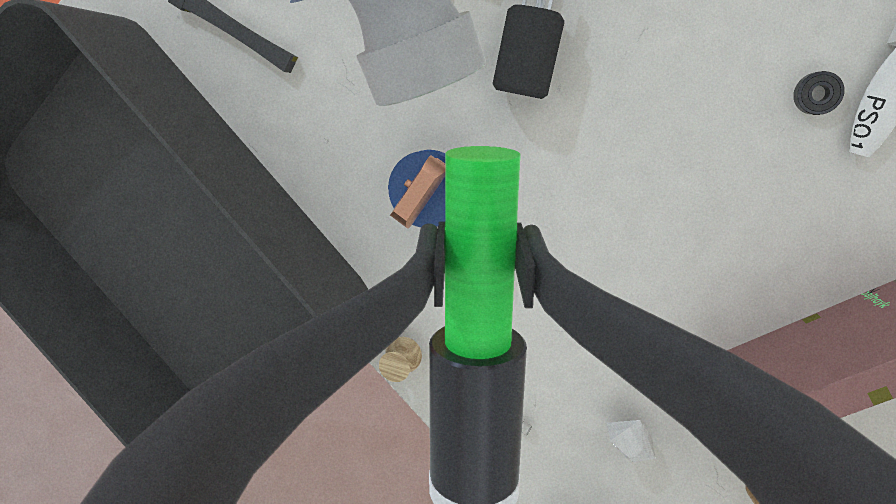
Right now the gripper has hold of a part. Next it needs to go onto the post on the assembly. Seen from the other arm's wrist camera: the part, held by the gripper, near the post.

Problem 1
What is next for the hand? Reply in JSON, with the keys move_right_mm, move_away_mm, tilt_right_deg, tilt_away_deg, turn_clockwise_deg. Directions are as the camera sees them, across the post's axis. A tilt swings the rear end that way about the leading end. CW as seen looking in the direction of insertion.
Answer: {"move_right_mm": 10.8, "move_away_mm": -7.6, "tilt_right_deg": 20, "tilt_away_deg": 3, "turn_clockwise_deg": 0}
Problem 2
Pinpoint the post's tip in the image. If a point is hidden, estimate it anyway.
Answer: [482, 153]
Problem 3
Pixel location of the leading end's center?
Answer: [430, 83]
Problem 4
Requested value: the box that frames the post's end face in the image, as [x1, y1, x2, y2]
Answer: [445, 146, 520, 161]
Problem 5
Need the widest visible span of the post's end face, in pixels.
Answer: 75
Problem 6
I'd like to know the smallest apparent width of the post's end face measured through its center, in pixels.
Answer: 16
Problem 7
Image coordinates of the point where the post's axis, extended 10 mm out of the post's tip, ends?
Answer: [484, 102]
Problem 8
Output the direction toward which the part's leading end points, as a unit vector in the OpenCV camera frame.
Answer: [0.34, 0.86, 0.38]
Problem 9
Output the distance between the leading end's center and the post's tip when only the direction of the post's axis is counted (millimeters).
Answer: 12.9
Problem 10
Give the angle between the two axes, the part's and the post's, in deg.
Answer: 21
